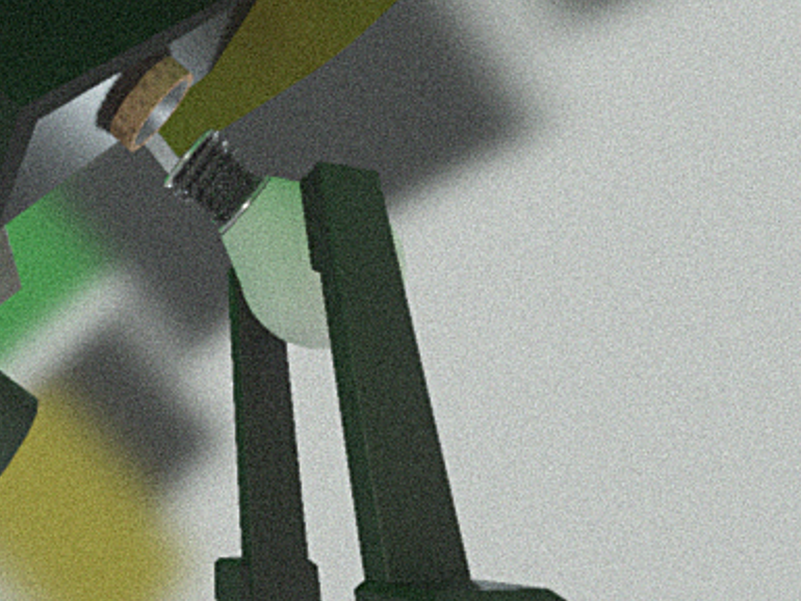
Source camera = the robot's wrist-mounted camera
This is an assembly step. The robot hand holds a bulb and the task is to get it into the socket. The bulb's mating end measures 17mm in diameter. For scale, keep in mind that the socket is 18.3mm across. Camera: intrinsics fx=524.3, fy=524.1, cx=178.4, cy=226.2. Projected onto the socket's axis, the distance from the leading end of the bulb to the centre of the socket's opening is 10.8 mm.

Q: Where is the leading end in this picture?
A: (187, 156)

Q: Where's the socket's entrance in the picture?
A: (161, 113)

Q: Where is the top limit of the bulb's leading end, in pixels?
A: (209, 128)

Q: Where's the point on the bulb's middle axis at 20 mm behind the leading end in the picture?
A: (257, 215)

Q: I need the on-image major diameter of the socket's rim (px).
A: 82

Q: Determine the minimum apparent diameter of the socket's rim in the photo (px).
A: 15

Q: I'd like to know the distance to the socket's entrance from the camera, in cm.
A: 12.0 cm

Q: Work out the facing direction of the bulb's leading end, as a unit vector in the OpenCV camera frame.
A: [-0.76, -0.65, 0.02]

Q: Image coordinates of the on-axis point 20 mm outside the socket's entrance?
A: (230, 171)

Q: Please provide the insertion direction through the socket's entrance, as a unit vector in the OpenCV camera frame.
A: [-0.76, -0.65, 0.02]

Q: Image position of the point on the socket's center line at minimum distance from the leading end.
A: (198, 144)

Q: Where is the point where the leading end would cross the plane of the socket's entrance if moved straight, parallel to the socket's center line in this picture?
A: (149, 124)

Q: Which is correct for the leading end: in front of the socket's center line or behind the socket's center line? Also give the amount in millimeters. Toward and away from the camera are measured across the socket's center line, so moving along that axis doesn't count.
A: Hard to tell from this view: probably between 7.0 mm in front and 4.0 mm behind. I'd look again from closer, or from another side.

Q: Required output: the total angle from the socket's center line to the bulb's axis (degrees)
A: 0.0
